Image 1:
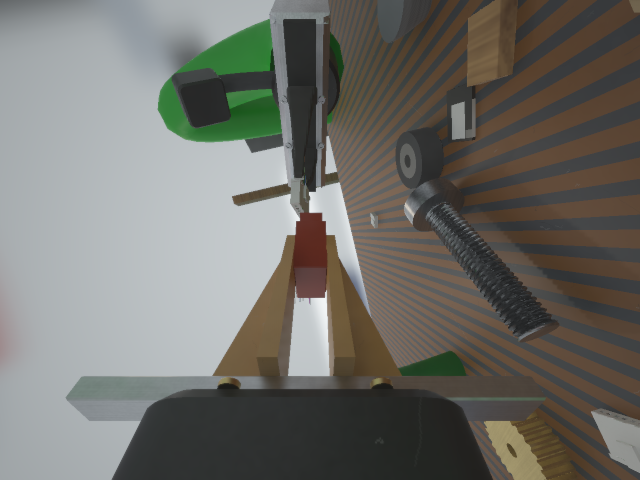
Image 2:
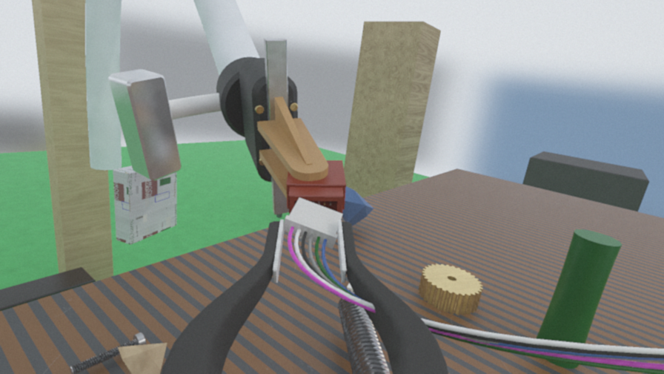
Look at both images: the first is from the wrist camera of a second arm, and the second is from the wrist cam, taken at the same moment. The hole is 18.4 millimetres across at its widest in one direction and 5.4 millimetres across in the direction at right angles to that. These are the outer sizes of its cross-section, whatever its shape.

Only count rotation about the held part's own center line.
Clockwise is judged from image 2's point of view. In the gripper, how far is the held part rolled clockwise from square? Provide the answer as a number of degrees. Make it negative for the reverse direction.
+14
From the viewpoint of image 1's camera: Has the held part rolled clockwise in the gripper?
No
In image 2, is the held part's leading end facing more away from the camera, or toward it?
Away
